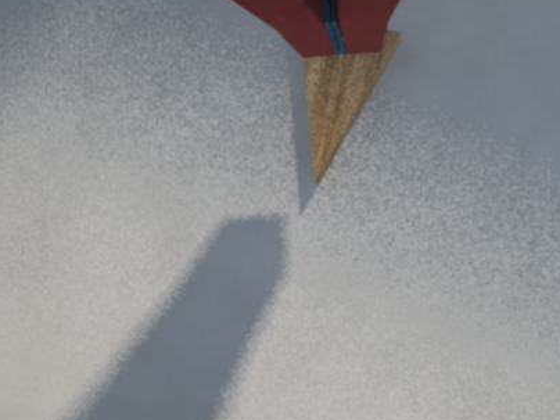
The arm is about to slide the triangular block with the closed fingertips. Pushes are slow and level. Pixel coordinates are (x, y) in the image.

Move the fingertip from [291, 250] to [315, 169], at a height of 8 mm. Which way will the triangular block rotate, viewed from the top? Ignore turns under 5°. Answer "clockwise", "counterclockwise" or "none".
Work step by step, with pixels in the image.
In the image, it goes mostly up.
The center of mass is at [340, 78].
The push's line passes through the center of mass.
Pushing up, through the center of mass, slides it with almost no turn.
Answer: none
